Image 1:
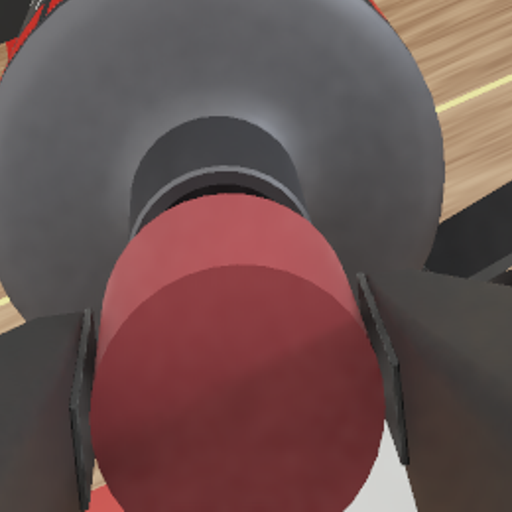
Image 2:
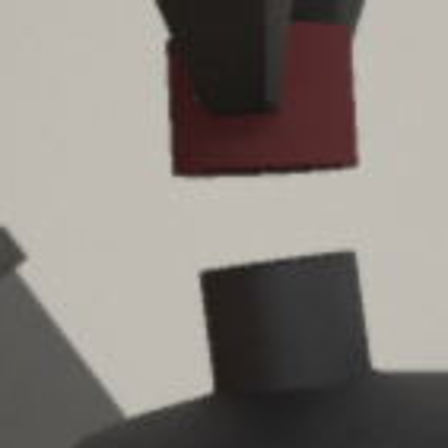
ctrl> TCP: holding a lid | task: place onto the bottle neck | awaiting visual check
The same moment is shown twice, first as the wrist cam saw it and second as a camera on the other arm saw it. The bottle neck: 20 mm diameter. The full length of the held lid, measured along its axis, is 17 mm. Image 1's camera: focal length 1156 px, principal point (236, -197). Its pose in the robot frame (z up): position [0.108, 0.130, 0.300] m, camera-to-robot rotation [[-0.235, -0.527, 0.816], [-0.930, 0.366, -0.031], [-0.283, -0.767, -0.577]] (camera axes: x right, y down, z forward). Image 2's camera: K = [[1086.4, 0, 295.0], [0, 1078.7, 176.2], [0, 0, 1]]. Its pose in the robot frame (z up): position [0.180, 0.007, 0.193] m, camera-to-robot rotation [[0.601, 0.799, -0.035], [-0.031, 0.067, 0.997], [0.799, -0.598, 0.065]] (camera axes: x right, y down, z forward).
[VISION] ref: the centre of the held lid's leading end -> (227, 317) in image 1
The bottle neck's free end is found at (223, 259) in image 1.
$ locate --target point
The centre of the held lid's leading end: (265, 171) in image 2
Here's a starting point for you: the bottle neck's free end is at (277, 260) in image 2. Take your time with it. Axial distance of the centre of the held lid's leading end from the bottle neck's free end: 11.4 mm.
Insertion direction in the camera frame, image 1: [-0.07, -0.09, 0.99]
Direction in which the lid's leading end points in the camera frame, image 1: [-0.06, 0.00, 1.00]
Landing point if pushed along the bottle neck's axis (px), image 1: (220, 260)
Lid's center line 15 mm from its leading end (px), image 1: (237, 399)
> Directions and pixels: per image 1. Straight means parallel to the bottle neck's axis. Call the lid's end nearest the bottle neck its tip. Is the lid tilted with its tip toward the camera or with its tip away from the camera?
It's tilted 5° with its tip away from the camera.
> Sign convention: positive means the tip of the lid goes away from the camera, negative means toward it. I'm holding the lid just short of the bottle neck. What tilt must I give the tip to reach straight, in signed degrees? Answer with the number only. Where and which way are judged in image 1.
-5
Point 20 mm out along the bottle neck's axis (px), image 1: (235, 369)
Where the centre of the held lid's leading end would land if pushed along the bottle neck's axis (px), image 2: (277, 259)
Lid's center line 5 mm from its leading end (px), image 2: (263, 132)
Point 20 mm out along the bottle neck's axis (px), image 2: (256, 105)
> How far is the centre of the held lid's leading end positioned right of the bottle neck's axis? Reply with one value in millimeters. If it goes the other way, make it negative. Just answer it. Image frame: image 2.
0
